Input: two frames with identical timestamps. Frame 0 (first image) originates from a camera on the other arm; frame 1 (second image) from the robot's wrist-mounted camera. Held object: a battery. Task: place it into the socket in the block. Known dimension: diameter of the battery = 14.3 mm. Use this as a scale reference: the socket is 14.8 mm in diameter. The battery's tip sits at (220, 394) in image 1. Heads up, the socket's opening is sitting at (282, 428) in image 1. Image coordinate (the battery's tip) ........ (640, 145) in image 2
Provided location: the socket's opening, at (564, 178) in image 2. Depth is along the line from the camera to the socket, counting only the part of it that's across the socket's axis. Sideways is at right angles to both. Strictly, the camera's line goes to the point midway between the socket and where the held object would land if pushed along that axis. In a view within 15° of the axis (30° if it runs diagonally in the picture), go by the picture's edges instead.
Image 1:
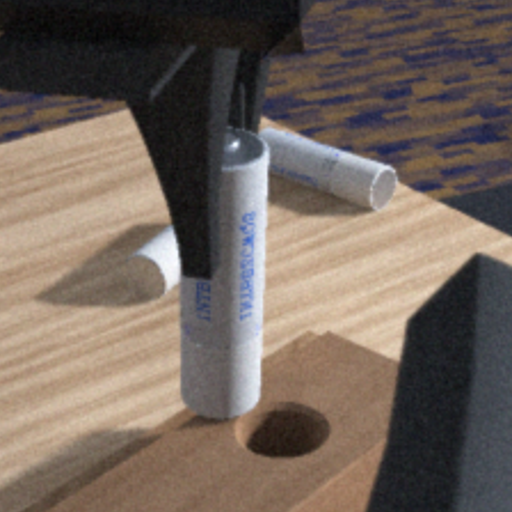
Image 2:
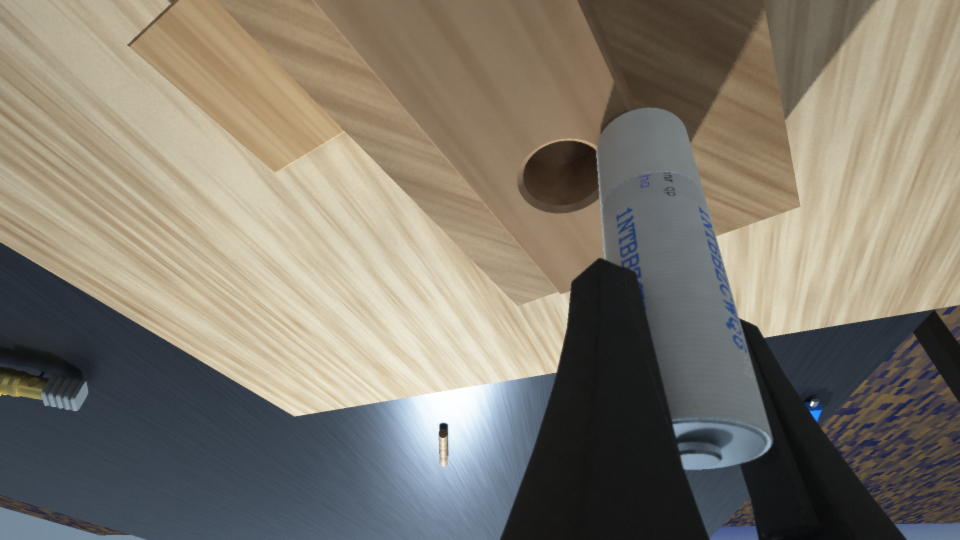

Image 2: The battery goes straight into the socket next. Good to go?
Not yet. Tilt the battery's tail end 5° right, pivoting on its tip. Move the battery 13.6 mm left and 3.7 mm away from the camera. Then slide it straight in.
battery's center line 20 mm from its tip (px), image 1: (221, 303)
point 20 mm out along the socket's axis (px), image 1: (282, 331)
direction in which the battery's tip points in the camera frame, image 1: [-0.03, 0.80, 0.59]
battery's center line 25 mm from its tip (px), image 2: (660, 259)
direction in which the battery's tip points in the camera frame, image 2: [0.10, -0.78, 0.62]
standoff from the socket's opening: 1.4 mm
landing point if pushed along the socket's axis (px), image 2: (639, 140)
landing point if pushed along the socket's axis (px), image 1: (220, 400)
